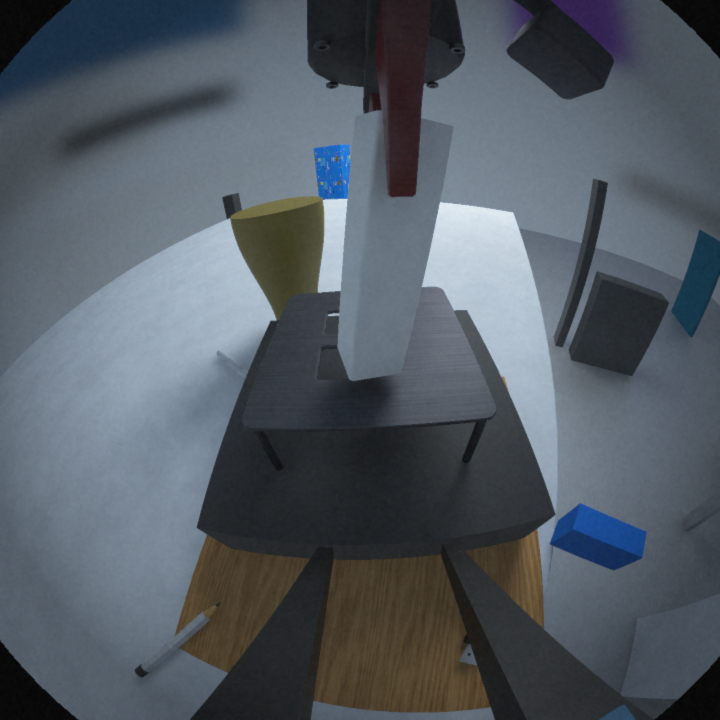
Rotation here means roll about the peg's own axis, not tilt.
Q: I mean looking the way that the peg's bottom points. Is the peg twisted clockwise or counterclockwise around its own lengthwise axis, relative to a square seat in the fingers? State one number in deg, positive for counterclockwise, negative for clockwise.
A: 18
